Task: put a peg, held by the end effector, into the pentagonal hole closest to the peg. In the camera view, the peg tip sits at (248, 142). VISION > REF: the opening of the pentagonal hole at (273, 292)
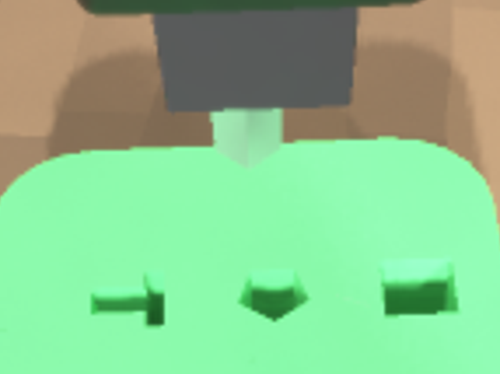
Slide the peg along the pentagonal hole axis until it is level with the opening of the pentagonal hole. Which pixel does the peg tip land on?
(254, 258)

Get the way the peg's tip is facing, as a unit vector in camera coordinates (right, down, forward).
[0.00, 0.34, 0.94]

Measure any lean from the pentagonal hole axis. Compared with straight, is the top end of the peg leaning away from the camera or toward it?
Toward

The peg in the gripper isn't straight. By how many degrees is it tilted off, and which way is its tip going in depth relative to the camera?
14°, tip away from the camera

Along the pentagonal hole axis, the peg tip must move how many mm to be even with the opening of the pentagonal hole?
17.4 mm

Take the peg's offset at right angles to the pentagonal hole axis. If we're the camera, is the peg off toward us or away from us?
away from us

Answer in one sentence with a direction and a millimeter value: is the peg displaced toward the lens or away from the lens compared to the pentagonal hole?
It is displaced 5.2 mm away from the lens.

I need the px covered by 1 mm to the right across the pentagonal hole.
9.0
